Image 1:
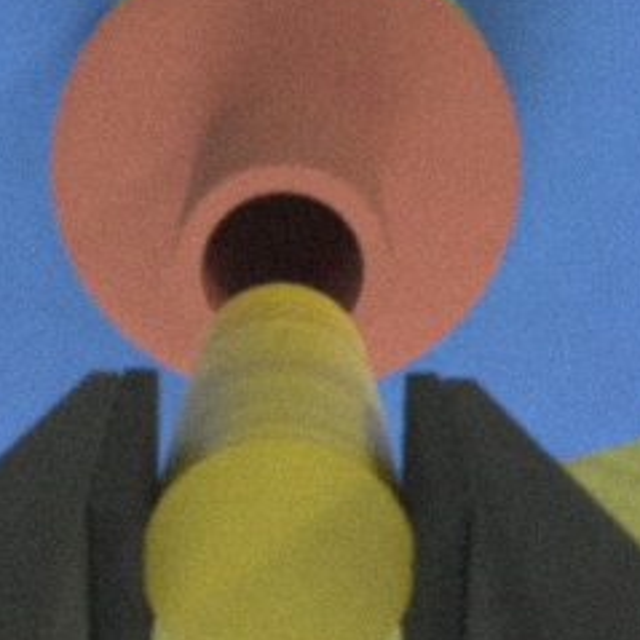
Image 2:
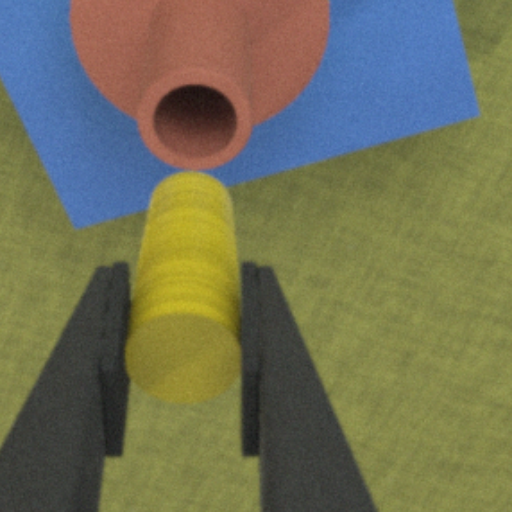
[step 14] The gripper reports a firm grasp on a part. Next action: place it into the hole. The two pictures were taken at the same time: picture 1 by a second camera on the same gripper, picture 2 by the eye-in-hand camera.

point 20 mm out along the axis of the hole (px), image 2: (192, 176)
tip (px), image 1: (281, 364)

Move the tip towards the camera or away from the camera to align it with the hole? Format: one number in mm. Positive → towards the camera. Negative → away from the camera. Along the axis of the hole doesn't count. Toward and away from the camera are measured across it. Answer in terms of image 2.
0
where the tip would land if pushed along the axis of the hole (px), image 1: (282, 271)
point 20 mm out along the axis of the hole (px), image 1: (281, 330)

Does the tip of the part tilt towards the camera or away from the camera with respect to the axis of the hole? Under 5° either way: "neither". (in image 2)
neither
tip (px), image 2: (191, 206)
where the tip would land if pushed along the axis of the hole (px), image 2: (195, 122)
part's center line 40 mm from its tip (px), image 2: (183, 357)
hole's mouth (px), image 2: (195, 122)
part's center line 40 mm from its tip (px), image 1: (278, 562)
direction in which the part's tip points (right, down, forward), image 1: [0.02, -0.32, 0.95]
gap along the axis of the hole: 30 mm
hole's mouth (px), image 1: (282, 271)
